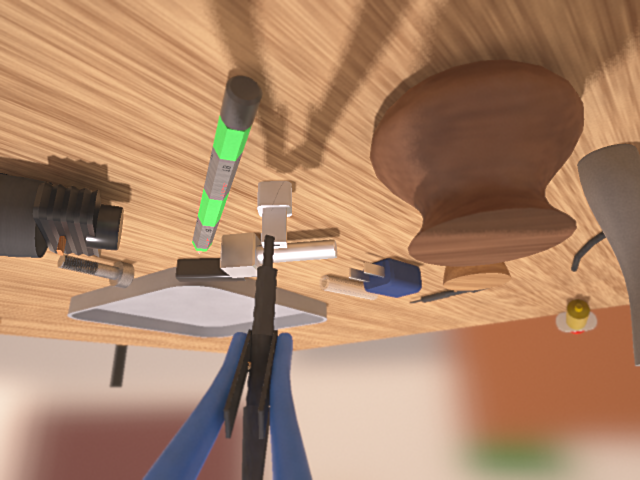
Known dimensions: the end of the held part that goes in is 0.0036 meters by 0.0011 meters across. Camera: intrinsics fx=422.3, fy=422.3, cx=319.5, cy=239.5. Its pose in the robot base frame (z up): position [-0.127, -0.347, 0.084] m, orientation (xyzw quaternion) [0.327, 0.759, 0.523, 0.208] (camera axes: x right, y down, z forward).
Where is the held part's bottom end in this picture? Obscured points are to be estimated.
[269, 236]
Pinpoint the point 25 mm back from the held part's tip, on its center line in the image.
[265, 300]
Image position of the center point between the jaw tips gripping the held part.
[263, 340]
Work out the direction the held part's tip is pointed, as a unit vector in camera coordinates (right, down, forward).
[0.00, -0.87, 0.48]
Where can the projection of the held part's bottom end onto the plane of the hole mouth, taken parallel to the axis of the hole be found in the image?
[269, 235]
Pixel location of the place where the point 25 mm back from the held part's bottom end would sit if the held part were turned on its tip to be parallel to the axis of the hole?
[268, 303]
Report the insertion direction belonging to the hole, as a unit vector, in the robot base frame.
[0.00, 0.00, -1.00]
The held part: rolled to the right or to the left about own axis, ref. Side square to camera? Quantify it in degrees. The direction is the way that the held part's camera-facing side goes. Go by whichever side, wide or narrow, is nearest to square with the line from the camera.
Hard to tell from this view: somewhere between 3° right and 49° right. I'd look again from closer, or from another side.
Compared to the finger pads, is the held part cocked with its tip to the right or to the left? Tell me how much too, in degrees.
0°
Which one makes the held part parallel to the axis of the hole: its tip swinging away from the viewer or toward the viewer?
toward
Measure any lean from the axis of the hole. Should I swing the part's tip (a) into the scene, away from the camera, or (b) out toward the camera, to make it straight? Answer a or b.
b
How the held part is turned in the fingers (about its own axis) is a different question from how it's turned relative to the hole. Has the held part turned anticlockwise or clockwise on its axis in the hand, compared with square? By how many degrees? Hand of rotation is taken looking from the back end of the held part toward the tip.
Unclear from this view: probably between 34° clockwise and 13° anticlockwise. A closer look or another angle would help.
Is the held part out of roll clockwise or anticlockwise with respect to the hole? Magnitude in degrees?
Unclear from this view: somewhere between 67° clockwise and 20° clockwise. A closer look or another angle would help.
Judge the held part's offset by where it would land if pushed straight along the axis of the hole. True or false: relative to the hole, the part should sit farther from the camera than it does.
True
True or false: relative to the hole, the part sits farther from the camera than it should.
False
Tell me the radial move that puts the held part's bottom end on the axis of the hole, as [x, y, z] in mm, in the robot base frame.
[6.9, 7.7, 0.0]
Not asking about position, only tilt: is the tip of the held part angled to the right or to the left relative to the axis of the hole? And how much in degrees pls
3° right
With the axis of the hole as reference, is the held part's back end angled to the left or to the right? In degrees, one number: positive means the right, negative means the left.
-3
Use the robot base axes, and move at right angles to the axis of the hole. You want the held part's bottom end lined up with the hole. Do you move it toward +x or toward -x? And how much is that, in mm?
7 mm +x
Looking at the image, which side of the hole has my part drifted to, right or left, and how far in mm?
Left, 2 mm
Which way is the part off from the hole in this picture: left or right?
left
